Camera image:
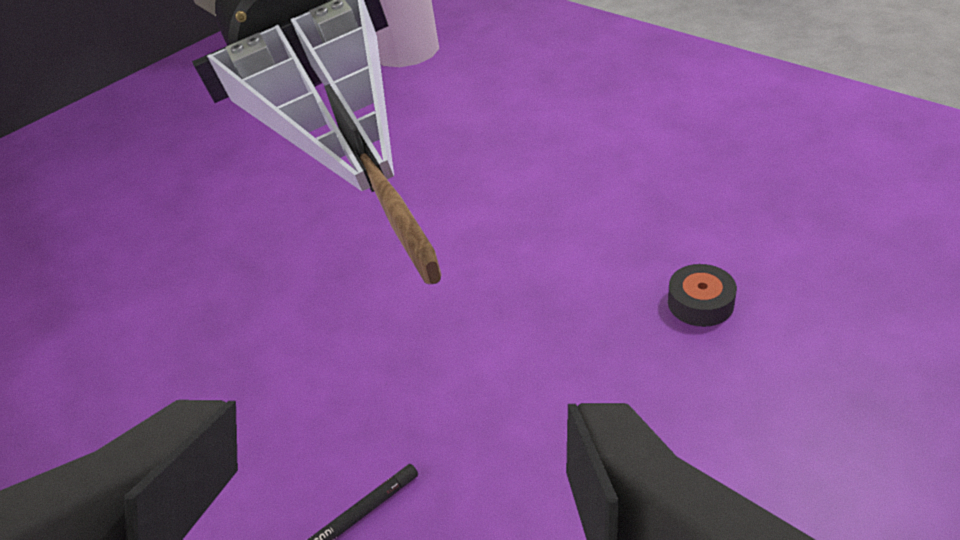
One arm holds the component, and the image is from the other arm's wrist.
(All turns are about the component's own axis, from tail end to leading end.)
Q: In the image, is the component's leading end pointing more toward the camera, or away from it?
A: Toward
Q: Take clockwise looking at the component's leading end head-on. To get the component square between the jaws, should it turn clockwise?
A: No
